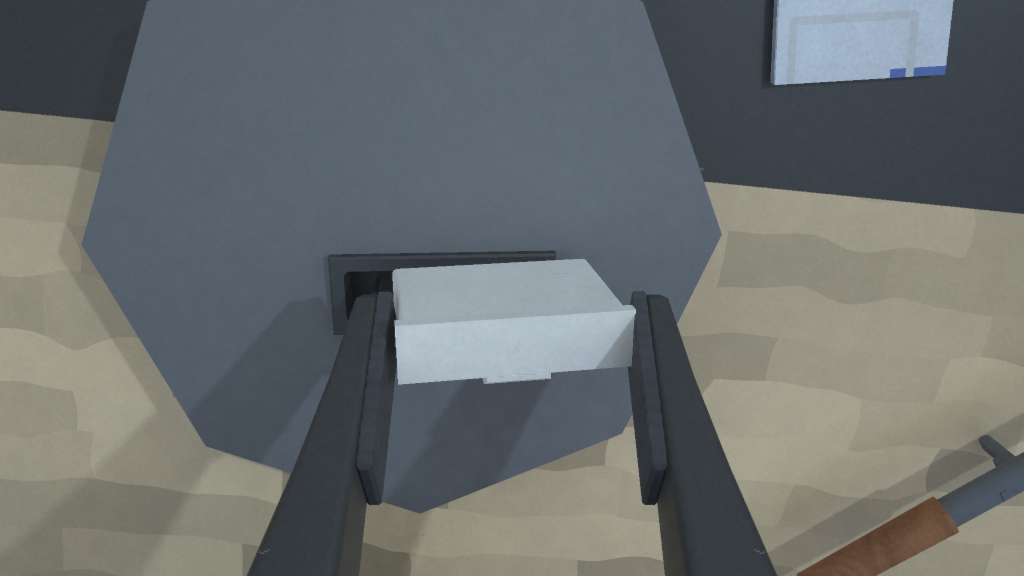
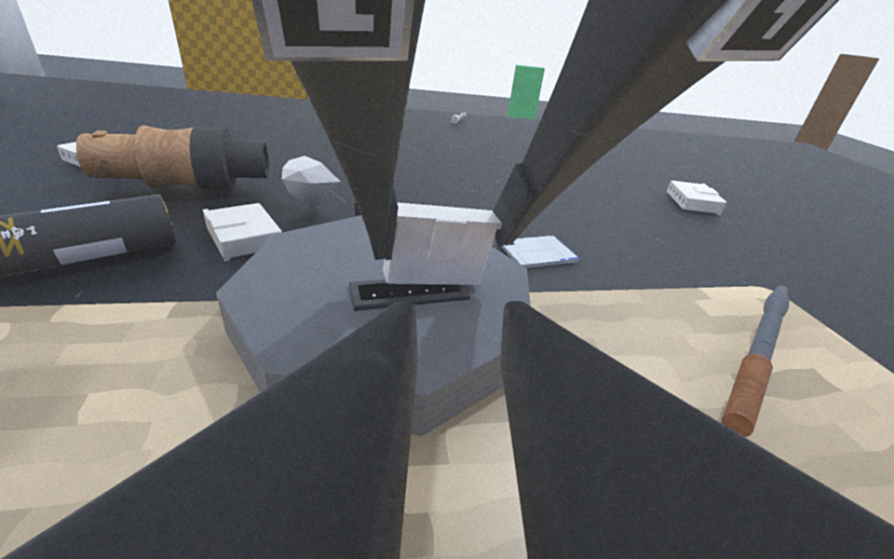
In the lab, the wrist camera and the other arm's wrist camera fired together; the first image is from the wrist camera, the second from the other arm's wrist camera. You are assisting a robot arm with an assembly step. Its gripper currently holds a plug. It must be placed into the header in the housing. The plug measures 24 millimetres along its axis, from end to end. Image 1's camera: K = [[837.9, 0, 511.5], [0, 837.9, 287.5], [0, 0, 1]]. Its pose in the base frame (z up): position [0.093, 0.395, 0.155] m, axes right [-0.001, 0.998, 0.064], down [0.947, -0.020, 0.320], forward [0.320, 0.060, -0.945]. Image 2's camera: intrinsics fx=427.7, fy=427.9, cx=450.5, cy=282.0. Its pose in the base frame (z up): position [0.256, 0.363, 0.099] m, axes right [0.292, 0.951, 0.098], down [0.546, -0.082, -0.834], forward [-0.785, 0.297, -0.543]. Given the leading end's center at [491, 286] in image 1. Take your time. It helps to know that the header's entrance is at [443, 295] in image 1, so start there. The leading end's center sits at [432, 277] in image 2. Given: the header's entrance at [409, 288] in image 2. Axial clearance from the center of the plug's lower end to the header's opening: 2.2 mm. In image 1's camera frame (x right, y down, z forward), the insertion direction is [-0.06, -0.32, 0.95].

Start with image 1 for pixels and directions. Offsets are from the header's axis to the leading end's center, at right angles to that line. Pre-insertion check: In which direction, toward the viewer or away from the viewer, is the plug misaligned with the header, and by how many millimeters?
Toward the viewer, 1.9 mm
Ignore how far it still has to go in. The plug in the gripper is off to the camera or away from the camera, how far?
To the camera, 1.9 mm.
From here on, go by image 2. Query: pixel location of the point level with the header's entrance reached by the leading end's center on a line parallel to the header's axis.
[431, 282]
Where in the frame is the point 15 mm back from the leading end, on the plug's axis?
[441, 239]
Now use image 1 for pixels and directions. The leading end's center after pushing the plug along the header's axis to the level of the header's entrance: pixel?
[490, 282]
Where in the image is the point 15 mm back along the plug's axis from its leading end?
[506, 321]
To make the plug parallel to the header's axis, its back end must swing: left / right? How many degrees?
7° left
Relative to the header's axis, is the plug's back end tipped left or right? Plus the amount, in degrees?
7° right
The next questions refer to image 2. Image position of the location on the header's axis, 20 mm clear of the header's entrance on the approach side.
[412, 234]
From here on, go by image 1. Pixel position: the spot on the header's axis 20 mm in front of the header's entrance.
[442, 339]
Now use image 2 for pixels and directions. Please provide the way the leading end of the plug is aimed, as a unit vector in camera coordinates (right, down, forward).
[-0.22, 0.82, 0.53]
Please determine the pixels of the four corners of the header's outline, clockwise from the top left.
[357, 284], [453, 277], [461, 291], [360, 300]
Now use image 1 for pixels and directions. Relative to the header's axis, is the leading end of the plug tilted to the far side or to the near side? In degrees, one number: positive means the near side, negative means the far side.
2
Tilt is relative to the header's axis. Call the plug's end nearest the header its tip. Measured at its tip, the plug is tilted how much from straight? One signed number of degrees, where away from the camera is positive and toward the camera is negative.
-2°
